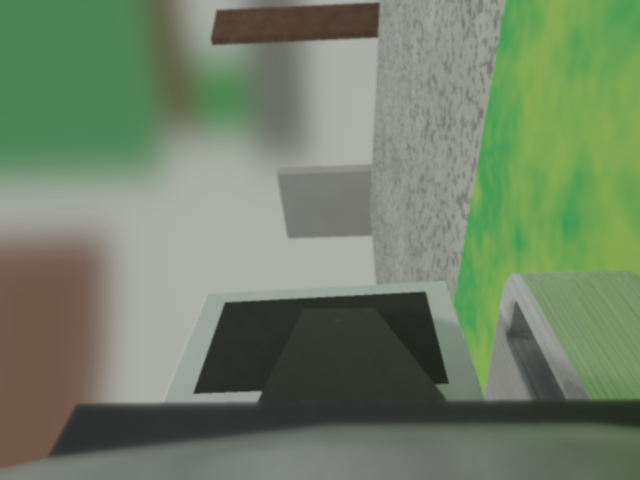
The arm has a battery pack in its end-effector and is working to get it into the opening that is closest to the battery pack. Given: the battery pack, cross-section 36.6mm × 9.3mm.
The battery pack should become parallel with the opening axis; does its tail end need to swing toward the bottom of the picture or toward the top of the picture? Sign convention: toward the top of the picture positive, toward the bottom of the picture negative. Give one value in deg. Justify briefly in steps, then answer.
Leading end at [462, 350]
50 mm back along its center line: [207, 361]
If it were straight, that would be at [203, 355]
The difference has a component of 5.2 px toward the bottom of the picture
At about 5.2 px/mm, that's 5.2 / 5.2 = 1.0 mm
Its tail end leans asin(1.0 / 50) = 1° that way, so its leading end points toward the top of the picture
Answer: 1
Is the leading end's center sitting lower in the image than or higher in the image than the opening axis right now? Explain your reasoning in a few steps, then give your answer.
Leading end at [462, 350], opening at [541, 386]
Gap along the axis ≈ 11.6 mm
Pushed straight in, it lands at [523, 348]
Its miss has a component of 38.6 px toward the top of the picture
Scale that way ≈ 5.67 px/mm
Offset = 38.6 / 5.67 = 6.8 mm
Answer: Higher
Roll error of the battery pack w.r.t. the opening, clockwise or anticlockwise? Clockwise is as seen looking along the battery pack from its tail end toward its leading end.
Anticlockwise
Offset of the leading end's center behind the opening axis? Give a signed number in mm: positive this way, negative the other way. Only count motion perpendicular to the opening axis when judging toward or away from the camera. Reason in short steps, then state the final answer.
Leading end at [462, 350], opening at [541, 386]
Gap along the axis ≈ 11.6 mm
Pushed straight in, it lands at [523, 348]
Its miss has a component of 13.9 px away from the viewer
Scale that way ≈ 1.94 px/mm
Offset = 13.9 / 1.94 = 7.2 mm
Answer: 7.2
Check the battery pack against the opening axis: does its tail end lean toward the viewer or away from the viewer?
Away
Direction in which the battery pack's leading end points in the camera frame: [1.00, -0.06, -0.08]
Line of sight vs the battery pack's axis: 80 degrees
